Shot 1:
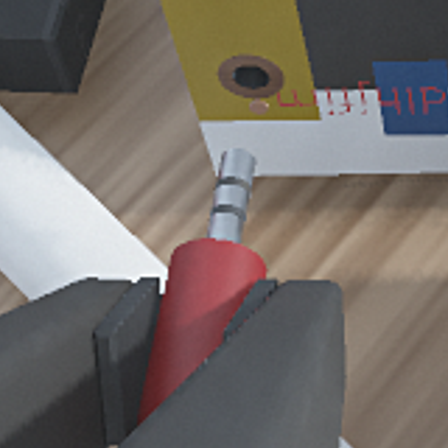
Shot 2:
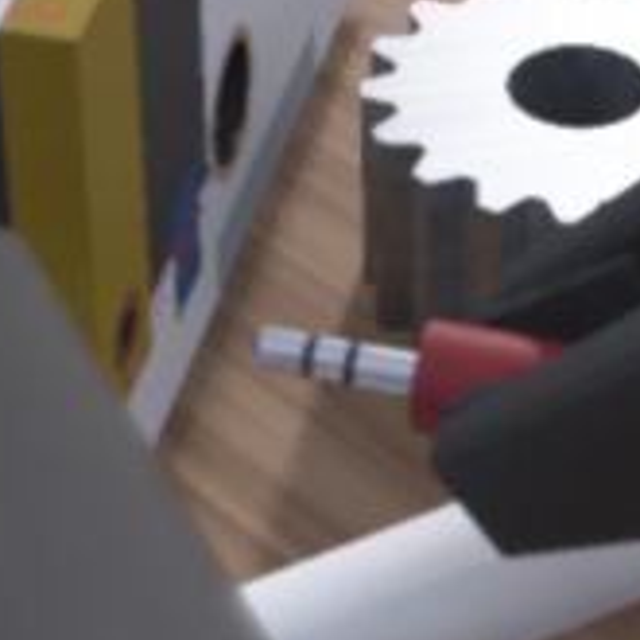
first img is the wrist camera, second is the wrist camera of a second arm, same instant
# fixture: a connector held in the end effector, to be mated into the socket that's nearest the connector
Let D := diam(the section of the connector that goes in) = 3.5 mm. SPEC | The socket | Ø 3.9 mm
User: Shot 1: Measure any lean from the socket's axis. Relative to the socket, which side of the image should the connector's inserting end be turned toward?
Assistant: Left
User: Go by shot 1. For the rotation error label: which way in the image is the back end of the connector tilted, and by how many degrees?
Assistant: Left, 2°
